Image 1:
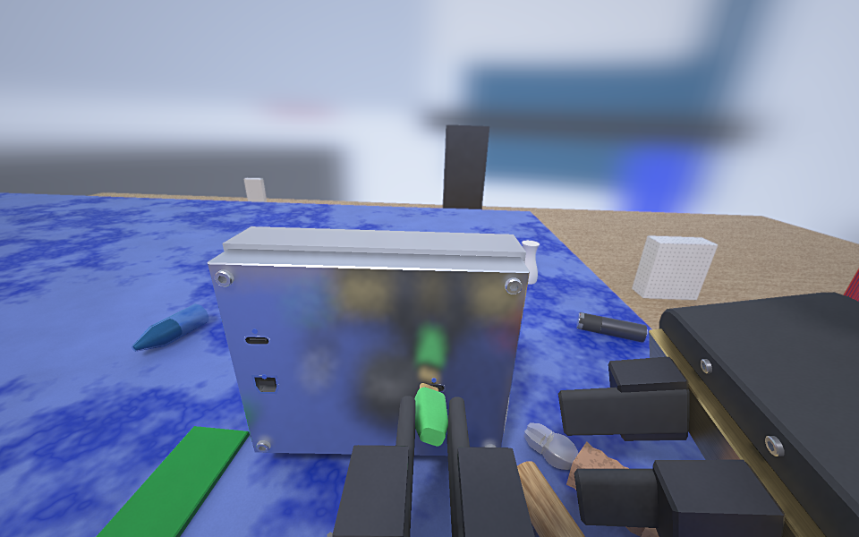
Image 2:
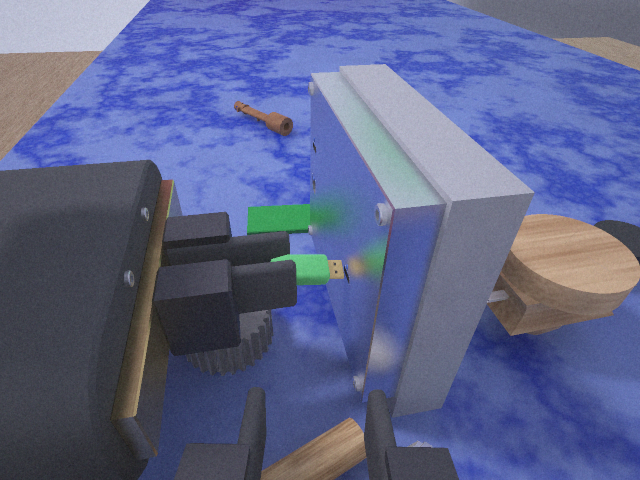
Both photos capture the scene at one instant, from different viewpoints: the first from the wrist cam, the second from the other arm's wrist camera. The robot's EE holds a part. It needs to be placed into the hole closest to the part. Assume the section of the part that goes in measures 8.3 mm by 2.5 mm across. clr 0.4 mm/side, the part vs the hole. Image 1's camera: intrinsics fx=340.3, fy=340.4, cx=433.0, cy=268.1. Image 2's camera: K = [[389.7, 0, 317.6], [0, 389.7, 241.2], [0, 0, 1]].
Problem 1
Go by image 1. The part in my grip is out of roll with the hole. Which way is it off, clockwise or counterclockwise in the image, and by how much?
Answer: Clockwise, by 21°.
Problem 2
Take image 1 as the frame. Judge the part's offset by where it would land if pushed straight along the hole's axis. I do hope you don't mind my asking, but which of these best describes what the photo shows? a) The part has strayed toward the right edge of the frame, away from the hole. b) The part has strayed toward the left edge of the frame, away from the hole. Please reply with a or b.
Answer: b
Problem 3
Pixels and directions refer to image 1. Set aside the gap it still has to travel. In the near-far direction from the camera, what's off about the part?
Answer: It's too near the camera.
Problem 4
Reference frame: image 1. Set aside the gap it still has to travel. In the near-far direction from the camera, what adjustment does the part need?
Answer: Move it farther from the camera.
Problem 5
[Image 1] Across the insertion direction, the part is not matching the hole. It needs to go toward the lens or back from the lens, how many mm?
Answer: Back from the lens, 2 mm.
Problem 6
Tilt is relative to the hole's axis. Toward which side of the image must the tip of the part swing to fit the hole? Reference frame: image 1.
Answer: Right
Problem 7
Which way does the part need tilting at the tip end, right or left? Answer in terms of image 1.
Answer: Right
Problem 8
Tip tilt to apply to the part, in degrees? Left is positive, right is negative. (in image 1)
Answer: -2°
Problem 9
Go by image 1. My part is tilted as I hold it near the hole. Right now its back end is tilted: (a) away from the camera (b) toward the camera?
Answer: b
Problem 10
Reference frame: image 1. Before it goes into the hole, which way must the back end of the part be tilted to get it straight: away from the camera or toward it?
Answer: The back end must be tilted 10° away from the camera.
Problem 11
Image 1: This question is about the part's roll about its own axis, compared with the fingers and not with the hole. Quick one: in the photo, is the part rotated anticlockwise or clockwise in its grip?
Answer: It's rotated clockwise in its grip.
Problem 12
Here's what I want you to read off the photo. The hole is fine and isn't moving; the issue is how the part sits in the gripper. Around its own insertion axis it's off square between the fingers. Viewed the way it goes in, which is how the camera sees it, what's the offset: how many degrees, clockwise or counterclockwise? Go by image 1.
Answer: 21 degrees clockwise
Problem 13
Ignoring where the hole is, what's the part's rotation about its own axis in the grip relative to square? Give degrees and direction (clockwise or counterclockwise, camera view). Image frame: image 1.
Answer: 21° clockwise
